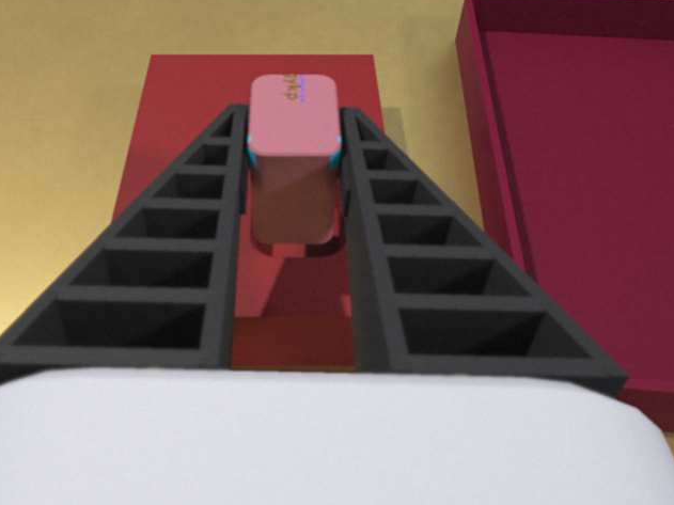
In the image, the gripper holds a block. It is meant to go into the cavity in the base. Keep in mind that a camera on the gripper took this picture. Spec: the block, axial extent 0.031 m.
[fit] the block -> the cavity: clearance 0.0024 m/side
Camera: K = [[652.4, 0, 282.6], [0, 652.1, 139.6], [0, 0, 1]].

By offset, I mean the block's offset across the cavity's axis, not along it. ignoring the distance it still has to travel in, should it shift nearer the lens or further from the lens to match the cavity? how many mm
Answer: further from the lens, 11 mm
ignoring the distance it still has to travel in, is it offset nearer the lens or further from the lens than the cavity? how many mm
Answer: nearer the lens, 11 mm
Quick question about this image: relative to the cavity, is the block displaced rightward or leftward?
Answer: It's displaced leftward.
